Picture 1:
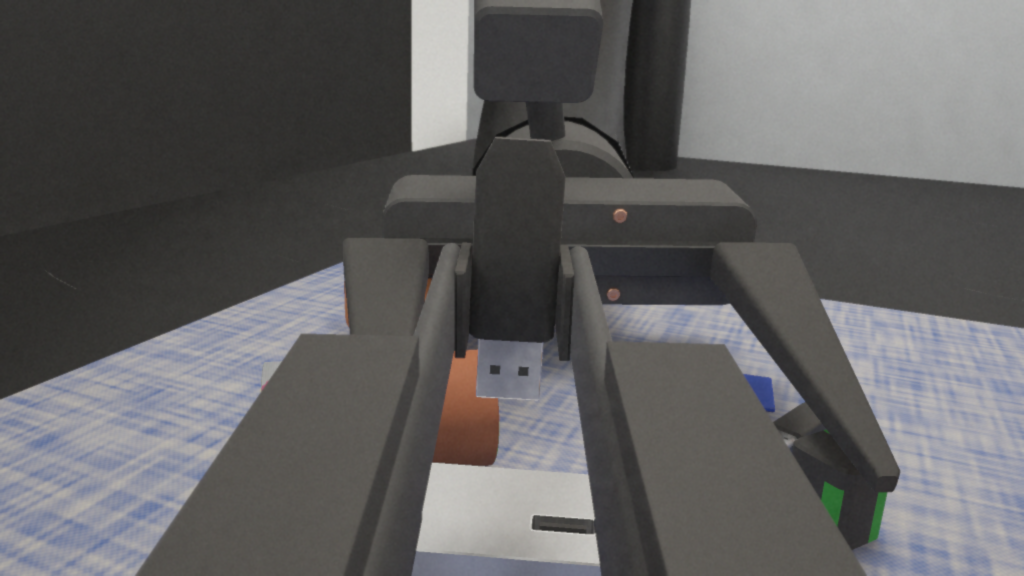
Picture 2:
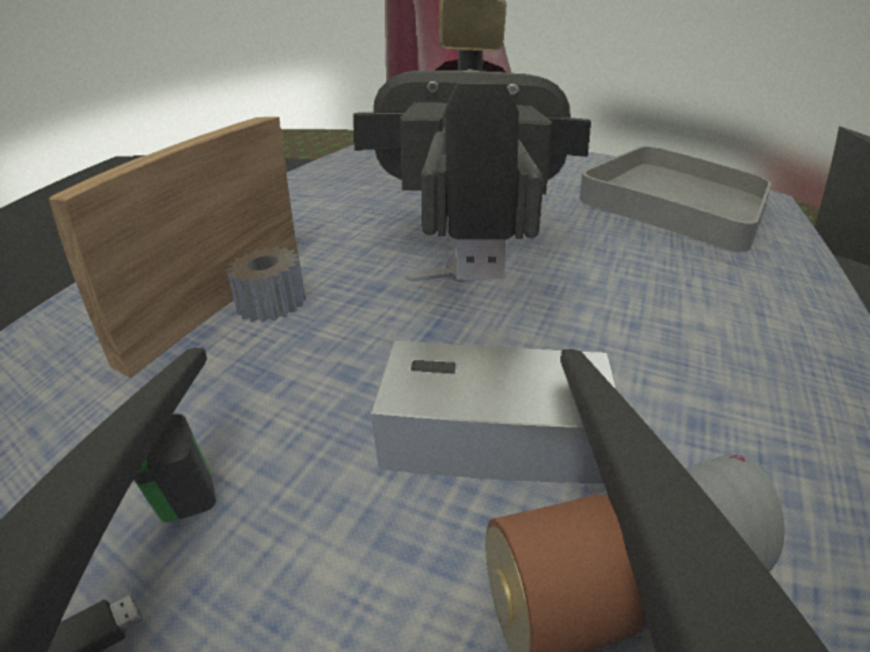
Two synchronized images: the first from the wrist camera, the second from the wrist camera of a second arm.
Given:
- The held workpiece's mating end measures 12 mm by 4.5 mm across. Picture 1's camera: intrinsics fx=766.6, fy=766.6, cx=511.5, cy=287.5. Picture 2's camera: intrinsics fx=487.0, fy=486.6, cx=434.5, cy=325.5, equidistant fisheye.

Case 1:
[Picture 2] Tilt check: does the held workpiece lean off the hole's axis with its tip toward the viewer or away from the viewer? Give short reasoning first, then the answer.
If it were straight, the held workpiece would be seen about 62° from end-on
It's seen about 58° from end-on
Its upper end leans 62 - 58 = 4° toward the viewer, so its tip points away from the viewer
So: away
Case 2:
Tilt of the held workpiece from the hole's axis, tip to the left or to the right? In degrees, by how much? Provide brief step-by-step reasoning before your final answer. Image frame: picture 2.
Tip at (480, 274)
30 mm back along its center line: (481, 161)
If it were straight, that would be at (484, 158)
The difference has a component of 2.9 px to the left
At about 4.45 px/mm, that's 2.9 / 4.45 = 0.7 mm
Its upper end leans asin(0.7 / 30) = 1° that way, so its tip points to the right
So: 1° right
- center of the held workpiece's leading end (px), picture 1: (507, 394)
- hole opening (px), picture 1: (563, 524)
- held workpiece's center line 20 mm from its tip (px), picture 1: (513, 293)
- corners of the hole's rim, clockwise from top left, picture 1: (532, 514), (594, 519), (594, 535), (531, 530)
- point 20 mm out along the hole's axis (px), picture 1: (568, 437)
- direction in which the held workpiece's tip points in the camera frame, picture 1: [-0.06, 0.97, 0.24]
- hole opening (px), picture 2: (433, 366)
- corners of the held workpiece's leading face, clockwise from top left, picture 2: (456, 270), (503, 270), (504, 279), (456, 279)
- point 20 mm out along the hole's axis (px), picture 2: (432, 306)
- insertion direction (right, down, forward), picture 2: [0.01, 0.83, 0.56]
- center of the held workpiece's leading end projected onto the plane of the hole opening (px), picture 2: (476, 365)
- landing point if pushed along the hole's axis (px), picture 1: (502, 525)
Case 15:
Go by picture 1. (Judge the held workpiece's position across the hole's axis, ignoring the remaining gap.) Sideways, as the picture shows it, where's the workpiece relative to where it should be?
Too far left
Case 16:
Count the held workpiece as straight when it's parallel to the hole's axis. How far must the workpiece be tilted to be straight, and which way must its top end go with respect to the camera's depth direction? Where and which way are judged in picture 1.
4 degrees, top end toward the camera
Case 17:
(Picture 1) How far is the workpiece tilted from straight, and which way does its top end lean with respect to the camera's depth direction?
4 degrees, top end away from the camera
